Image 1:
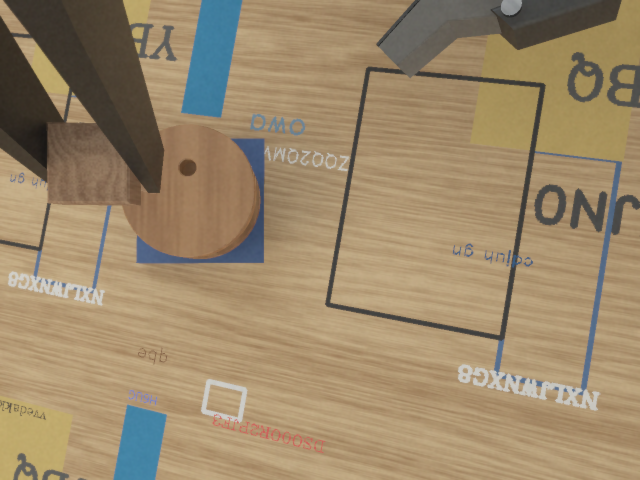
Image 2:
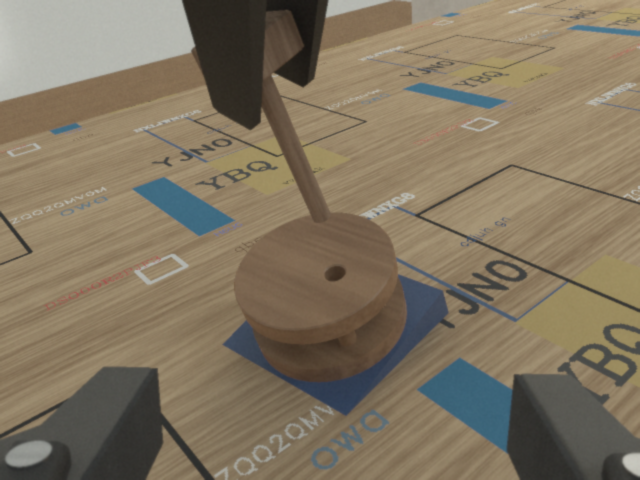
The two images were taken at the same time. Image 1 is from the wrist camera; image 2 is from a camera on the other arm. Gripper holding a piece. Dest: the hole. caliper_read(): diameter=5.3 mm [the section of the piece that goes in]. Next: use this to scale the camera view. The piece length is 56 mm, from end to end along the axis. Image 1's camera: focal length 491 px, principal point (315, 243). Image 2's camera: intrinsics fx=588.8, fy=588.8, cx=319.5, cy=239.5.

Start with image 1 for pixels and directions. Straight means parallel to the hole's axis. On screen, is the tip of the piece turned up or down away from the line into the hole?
up
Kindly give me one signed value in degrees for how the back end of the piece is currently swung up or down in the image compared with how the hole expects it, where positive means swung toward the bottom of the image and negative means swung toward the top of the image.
+5°
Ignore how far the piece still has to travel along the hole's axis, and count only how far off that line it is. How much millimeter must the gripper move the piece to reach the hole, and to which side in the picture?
8.7 mm to the right
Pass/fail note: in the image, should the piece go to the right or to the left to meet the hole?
To the right
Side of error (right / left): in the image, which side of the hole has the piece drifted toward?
Left
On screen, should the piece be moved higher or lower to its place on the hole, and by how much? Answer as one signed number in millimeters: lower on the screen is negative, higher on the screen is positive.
+8.4 mm
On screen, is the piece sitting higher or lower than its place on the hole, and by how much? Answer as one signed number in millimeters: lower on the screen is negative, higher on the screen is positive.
-8.4 mm
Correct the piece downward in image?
No
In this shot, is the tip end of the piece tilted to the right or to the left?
It's tilted to the left.
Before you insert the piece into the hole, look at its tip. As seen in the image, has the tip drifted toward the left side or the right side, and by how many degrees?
The left side, 3 degrees
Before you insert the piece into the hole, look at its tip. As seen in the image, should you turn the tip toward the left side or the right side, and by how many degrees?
The right side, 3 degrees
